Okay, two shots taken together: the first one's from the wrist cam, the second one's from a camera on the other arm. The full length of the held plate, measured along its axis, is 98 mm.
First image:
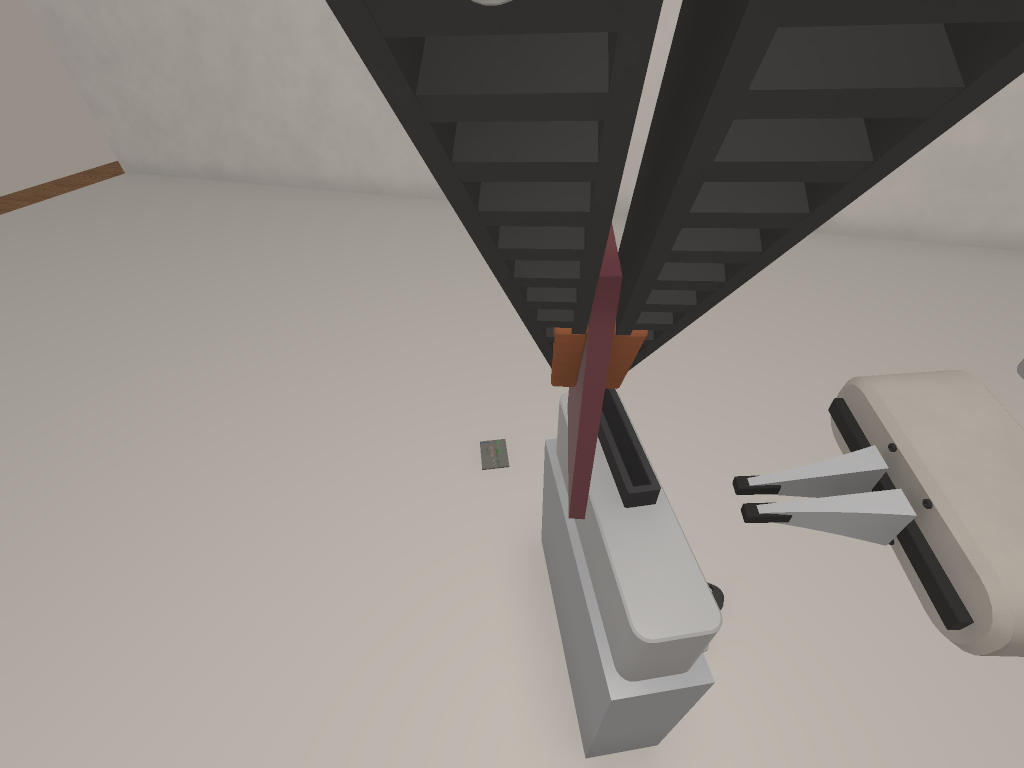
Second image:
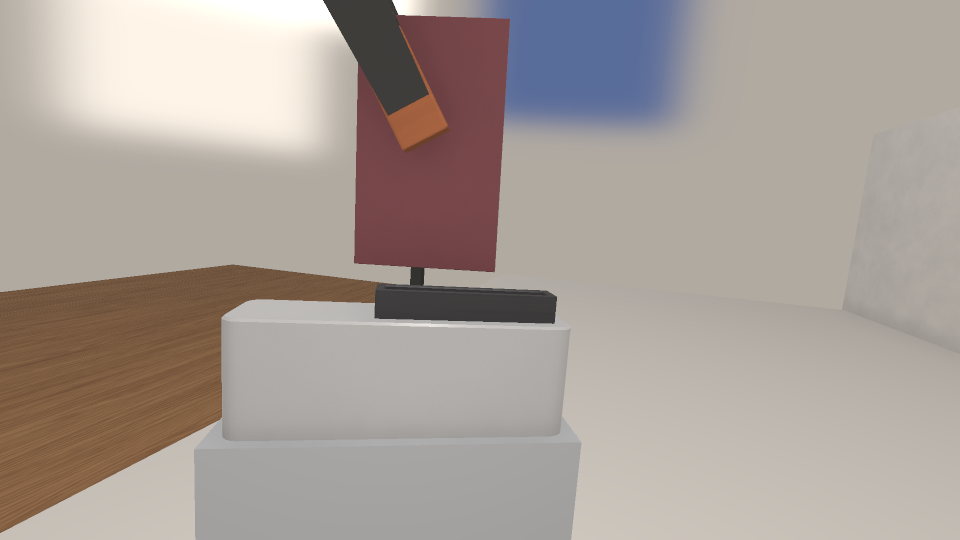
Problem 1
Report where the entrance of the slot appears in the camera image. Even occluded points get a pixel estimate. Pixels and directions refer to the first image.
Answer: (618, 429)
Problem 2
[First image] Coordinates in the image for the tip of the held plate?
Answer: (575, 455)
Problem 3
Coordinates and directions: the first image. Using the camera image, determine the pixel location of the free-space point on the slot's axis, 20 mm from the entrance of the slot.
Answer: (625, 397)
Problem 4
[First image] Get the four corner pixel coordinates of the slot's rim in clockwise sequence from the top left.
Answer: (592, 386), (606, 384), (651, 483), (633, 485)
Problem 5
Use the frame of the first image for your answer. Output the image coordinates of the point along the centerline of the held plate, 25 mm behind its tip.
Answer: (579, 413)
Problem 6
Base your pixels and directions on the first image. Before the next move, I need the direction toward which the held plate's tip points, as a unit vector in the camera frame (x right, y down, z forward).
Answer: [0.03, 0.74, 0.67]
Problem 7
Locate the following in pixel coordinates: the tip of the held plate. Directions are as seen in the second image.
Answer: (425, 267)
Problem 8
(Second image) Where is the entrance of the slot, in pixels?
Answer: (467, 290)
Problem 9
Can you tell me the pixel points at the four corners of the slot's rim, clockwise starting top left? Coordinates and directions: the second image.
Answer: (385, 285), (541, 291), (547, 295), (384, 288)
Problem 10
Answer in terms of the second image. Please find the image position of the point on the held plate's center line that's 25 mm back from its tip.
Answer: (427, 207)
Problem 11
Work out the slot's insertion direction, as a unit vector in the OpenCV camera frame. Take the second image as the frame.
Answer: [-0.07, 0.99, 0.13]
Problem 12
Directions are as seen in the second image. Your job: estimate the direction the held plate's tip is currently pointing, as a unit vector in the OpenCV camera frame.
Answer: [-0.06, 0.99, 0.13]
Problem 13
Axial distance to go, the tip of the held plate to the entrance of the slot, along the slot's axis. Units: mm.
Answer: 4.8 mm
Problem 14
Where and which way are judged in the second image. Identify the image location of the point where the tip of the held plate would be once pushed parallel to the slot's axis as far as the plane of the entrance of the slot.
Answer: (424, 278)
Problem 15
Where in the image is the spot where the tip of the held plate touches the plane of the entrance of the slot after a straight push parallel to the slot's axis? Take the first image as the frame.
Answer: (574, 462)
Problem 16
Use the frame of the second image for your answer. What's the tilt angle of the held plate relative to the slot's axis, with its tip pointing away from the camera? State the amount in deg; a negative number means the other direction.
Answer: -0.1
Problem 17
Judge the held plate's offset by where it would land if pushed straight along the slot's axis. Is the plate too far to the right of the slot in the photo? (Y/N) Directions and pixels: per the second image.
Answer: N
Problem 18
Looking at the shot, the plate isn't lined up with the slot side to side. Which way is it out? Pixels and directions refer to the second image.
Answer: Left
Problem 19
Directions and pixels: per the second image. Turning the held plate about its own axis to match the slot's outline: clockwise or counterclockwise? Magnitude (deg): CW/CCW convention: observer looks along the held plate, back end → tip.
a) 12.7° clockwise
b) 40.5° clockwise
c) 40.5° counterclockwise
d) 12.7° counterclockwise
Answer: d
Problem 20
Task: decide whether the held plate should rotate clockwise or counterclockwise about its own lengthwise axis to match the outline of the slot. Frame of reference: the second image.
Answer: counterclockwise
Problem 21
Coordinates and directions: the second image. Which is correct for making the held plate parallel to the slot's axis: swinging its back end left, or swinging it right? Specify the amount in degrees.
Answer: 0.9° right
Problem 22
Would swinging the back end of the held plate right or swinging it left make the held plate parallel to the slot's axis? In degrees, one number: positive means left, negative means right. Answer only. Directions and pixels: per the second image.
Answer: -0.9
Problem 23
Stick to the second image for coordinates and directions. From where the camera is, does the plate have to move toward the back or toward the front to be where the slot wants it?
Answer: front
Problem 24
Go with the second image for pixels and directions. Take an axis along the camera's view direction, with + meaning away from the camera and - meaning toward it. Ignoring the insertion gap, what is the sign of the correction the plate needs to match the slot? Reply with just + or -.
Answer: -
